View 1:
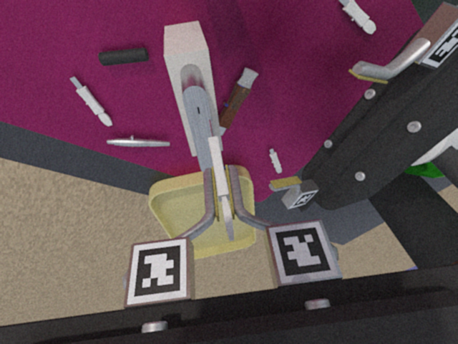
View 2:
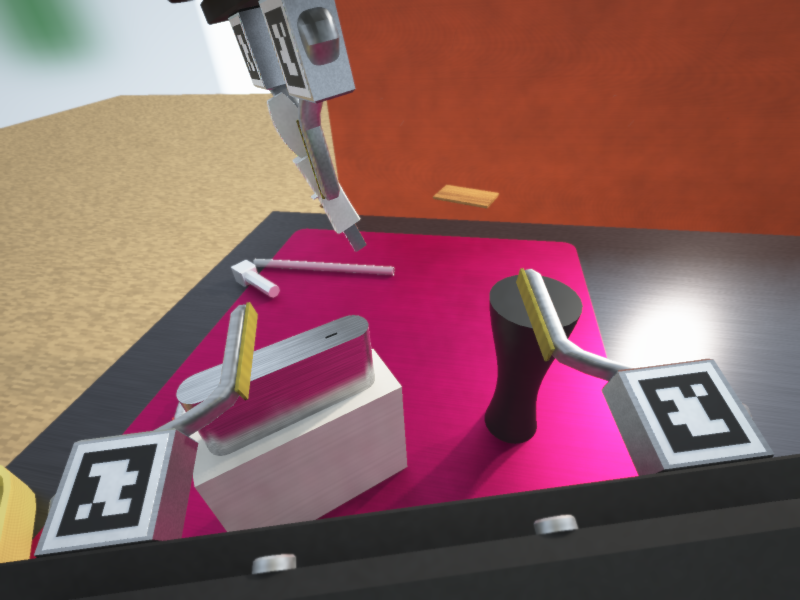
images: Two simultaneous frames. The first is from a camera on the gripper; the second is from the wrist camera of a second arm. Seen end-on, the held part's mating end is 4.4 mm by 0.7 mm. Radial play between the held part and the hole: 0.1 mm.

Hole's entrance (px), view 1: (198, 110)
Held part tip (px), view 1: (210, 122)
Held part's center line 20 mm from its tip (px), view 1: (218, 165)
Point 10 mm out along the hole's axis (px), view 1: (200, 120)
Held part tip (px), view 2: (360, 248)
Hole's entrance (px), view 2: (331, 335)
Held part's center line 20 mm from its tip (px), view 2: (330, 195)
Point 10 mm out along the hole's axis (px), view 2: (326, 313)
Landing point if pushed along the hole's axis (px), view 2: (370, 327)
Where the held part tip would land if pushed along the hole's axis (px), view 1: (201, 85)

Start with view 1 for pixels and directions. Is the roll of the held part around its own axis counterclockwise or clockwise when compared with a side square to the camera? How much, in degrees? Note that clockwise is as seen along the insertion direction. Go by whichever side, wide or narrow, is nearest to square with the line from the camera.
Can't tell exactly from this view: somewhere between 21° clockwise and 13° counterclockwise. I'd look again from closer, or from another side.

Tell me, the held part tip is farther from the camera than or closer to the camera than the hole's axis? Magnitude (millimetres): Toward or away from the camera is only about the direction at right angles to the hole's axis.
14 mm closer

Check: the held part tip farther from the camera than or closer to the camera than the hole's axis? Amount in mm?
14 mm closer

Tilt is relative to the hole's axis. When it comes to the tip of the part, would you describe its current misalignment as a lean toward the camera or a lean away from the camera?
Toward

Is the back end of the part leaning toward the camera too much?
No

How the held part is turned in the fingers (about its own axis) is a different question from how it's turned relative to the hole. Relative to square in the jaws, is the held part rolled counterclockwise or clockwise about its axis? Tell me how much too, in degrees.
Can't tell exactly from this view: somewhere between 7° clockwise and 22° counterclockwise. A closer look or another angle would help.

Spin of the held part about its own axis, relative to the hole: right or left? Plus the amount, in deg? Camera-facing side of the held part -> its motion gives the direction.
Unclear from this view: somewhere between 19° left and 9° right. I'd look again from closer, or from another side.

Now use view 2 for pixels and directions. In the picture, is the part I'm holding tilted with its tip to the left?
No

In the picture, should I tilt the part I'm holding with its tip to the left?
Yes
